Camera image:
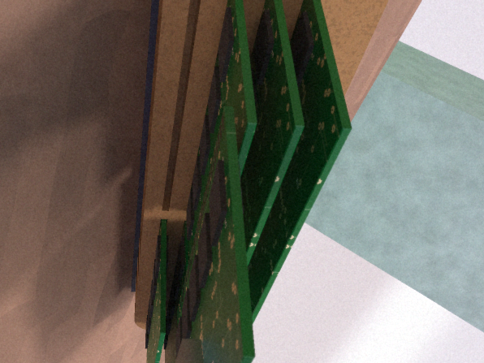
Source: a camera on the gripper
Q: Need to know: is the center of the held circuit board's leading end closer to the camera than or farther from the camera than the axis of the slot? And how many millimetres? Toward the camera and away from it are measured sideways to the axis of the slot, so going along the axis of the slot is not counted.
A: 2.7 mm farther
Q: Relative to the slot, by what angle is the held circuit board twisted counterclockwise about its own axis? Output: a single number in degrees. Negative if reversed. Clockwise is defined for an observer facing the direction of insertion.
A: 0
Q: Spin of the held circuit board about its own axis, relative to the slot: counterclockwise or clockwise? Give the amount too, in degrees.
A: 0 degrees
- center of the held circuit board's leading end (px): (198, 233)
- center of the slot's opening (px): (178, 120)
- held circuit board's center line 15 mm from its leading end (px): (200, 288)
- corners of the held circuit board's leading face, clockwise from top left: (222, 112), (231, 112), (183, 307), (177, 307)
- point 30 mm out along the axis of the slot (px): (178, 208)
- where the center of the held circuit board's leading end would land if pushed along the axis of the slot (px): (195, 127)
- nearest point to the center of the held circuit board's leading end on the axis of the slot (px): (179, 227)
